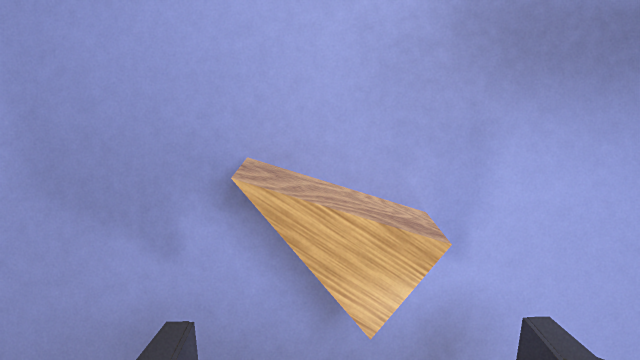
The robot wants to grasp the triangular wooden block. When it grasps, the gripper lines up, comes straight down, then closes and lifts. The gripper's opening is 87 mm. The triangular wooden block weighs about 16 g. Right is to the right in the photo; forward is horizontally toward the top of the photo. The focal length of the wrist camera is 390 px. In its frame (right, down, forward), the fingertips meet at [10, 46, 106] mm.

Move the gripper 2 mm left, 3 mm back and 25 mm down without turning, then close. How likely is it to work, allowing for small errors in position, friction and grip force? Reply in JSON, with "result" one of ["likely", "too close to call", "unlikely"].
{"result": "too close to call"}

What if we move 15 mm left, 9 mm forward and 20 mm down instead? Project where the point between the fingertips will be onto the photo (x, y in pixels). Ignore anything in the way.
[305, 281]
